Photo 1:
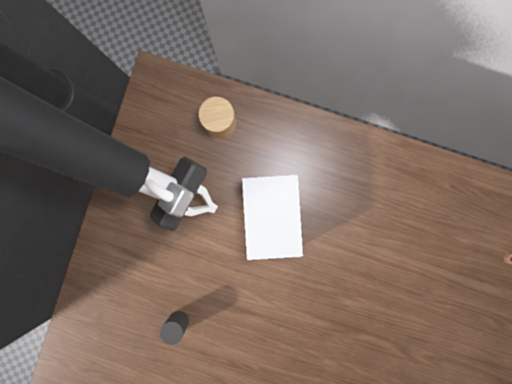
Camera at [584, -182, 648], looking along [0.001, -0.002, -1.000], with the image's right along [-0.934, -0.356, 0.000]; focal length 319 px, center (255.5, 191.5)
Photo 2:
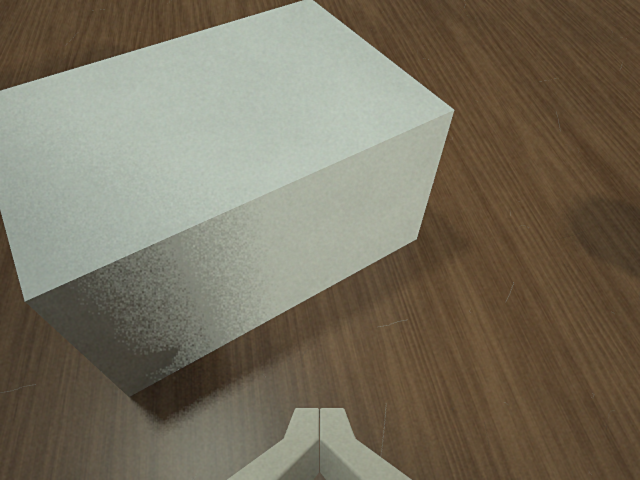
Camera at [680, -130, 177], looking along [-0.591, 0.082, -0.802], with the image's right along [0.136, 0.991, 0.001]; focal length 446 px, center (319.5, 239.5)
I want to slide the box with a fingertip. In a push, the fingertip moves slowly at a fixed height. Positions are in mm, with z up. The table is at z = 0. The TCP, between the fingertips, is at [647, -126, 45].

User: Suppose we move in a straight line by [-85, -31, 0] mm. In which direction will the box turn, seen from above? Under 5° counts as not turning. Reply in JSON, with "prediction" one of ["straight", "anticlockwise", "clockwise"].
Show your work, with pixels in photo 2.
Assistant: The push goes from [319, 424] to [210, 208].
In photo 2, it goes mostly up.
The center of mass is at [227, 179]. Projected to the push's height, it's at [225, 169].
The push's line passes left of the center of mass.
Pushing up, left of the center of mass, turns it clockwise.
Answer: {"prediction": "clockwise"}

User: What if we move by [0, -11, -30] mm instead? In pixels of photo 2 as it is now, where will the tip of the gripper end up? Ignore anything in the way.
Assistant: [287, 453]
